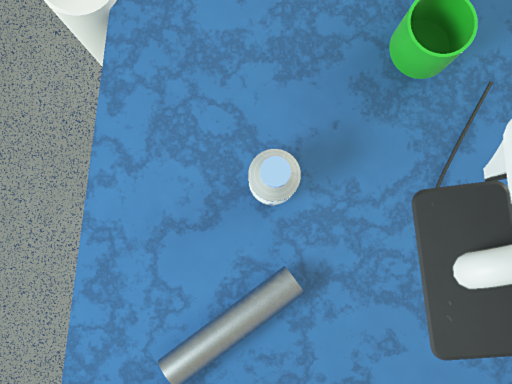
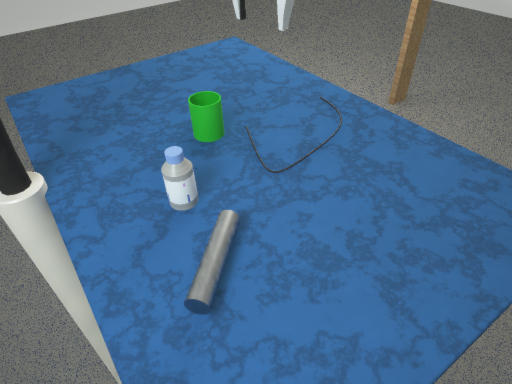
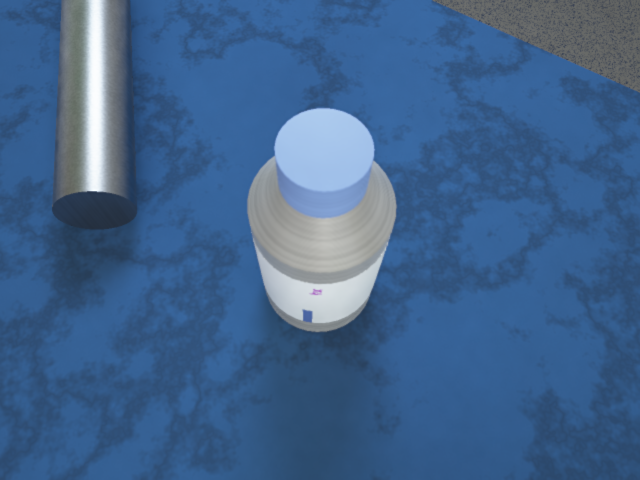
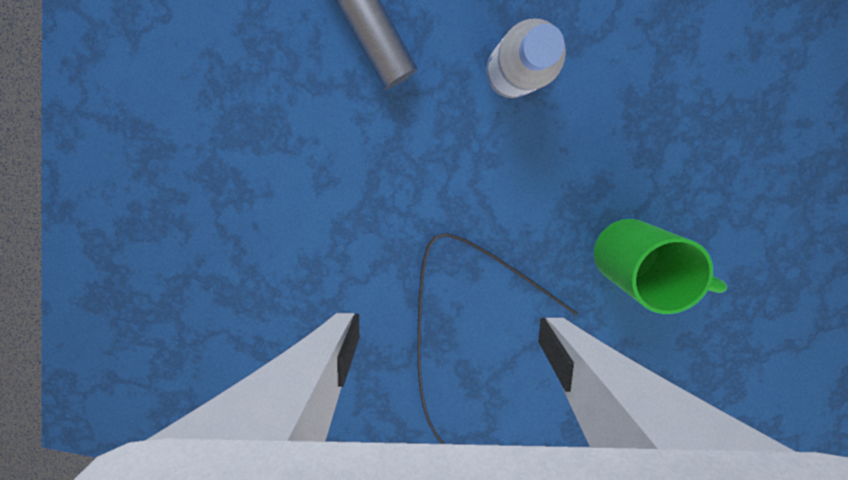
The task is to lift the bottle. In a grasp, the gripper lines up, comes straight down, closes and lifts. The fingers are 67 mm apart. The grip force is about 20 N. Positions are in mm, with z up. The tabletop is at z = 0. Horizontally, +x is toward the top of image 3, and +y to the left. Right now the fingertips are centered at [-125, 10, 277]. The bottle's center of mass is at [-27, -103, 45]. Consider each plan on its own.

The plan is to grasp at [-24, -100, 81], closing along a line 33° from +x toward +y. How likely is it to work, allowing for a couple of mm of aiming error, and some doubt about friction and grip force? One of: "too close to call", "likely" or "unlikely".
likely

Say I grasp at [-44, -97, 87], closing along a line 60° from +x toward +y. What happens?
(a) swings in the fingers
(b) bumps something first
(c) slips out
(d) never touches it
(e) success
c

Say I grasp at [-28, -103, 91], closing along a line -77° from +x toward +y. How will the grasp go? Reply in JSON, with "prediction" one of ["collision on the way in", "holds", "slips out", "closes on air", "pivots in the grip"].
{"prediction": "holds"}

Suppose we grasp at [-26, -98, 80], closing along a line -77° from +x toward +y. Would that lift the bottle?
Yes.

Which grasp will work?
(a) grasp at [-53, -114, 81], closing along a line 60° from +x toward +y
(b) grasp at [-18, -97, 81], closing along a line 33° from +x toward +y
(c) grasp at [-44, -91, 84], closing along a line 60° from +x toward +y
(b)

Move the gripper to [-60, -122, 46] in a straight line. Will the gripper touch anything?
Yes

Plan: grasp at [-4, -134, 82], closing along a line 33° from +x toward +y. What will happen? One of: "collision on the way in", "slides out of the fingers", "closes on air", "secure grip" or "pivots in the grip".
closes on air

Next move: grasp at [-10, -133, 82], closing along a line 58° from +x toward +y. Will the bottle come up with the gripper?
No

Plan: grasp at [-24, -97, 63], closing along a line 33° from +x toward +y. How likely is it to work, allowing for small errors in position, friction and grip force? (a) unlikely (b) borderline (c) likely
c

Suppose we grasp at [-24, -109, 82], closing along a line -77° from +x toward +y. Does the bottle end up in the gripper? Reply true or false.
true

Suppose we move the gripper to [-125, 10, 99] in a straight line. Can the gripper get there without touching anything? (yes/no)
yes

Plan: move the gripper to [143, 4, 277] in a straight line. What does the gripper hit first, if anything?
Nothing
